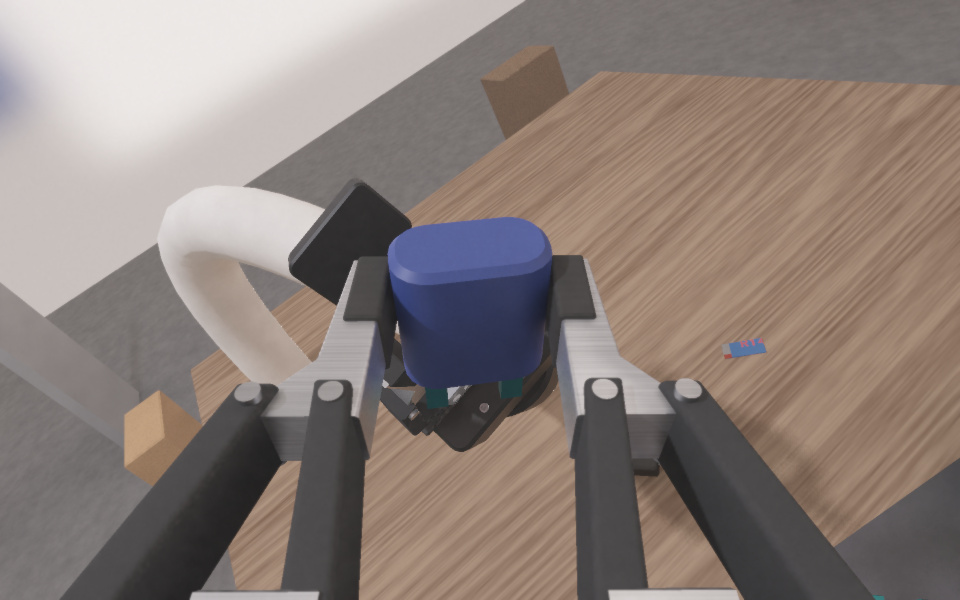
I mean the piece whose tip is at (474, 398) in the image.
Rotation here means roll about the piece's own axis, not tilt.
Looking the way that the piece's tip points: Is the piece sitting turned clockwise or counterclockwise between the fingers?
counterclockwise

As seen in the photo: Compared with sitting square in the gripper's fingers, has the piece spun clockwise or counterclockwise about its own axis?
counterclockwise

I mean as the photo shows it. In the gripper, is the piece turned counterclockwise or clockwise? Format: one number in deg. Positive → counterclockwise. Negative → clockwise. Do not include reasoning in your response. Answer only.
9

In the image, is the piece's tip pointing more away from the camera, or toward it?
away

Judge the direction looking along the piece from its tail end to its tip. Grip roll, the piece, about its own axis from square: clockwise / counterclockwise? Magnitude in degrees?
counterclockwise, 9°
